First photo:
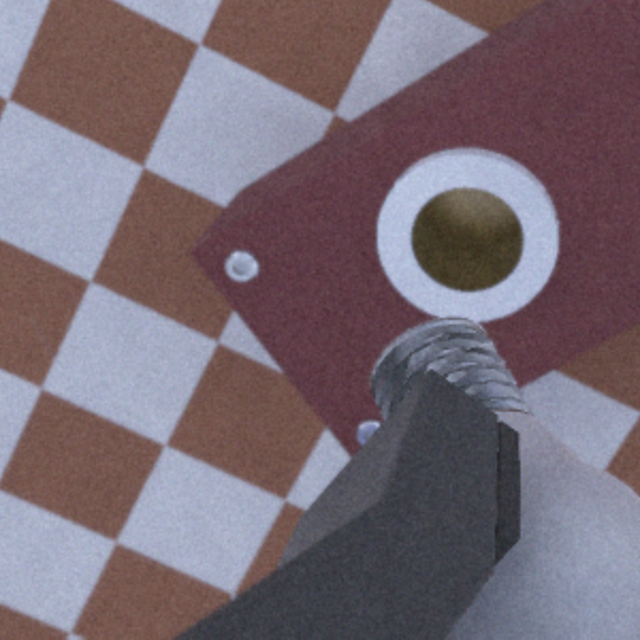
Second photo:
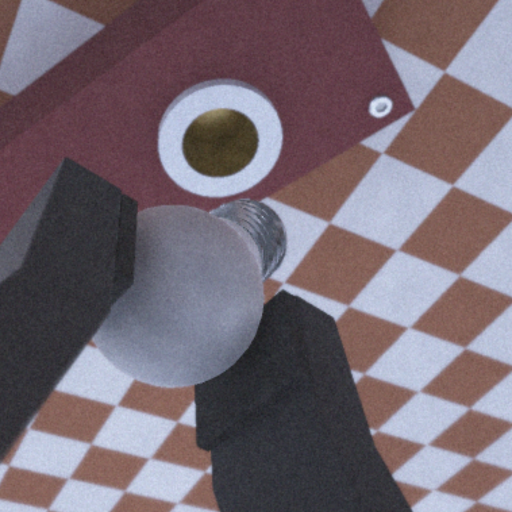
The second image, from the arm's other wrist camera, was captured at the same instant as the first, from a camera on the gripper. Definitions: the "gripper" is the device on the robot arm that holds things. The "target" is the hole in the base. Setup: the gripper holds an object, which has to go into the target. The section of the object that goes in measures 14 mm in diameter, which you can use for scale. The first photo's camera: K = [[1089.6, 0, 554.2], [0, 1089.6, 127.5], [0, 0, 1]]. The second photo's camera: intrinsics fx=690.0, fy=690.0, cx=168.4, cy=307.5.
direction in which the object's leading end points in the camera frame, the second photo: [0.43, -0.34, 0.83]

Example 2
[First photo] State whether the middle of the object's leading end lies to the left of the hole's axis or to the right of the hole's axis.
left

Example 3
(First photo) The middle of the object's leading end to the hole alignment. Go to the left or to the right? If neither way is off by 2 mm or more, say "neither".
neither
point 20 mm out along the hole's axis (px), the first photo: (451, 307)
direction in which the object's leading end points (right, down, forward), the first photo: [-0.45, -0.57, 0.69]
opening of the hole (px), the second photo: (220, 144)

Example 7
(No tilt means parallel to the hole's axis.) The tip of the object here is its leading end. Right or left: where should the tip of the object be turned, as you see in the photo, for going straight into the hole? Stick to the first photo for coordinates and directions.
right

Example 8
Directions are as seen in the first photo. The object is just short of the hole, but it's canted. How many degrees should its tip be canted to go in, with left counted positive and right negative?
-31.7°
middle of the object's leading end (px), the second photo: (248, 238)

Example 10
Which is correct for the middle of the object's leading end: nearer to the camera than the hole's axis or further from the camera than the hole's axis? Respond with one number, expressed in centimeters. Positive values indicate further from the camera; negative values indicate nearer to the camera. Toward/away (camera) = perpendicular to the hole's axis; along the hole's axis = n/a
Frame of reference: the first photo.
0.1

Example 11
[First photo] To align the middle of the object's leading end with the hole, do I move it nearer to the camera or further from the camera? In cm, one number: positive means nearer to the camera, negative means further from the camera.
0.1
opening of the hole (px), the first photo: (467, 240)
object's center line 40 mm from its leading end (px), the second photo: (131, 327)
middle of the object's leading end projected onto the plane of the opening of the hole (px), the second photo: (226, 142)
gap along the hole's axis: 3.2 cm
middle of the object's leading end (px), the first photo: (428, 361)

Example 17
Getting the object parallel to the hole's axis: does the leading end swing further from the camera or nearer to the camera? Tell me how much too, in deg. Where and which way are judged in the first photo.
further, 14.6°

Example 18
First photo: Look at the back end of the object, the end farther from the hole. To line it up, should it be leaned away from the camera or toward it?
Toward it
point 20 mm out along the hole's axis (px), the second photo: (232, 200)
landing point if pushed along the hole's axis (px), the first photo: (458, 242)

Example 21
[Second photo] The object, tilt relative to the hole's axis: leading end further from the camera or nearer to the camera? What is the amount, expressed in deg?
further, 26.8°

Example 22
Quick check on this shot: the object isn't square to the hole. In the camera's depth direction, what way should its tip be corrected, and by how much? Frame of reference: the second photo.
Toward the camera, 26.8°
